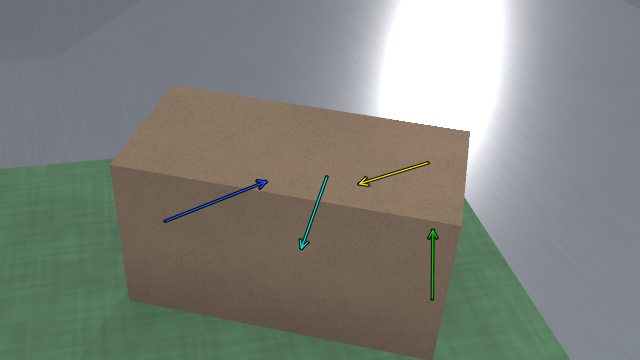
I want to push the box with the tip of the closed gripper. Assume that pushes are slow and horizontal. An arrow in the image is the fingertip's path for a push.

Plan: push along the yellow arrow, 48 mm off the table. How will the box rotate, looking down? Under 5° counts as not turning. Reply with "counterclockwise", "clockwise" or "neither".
clockwise
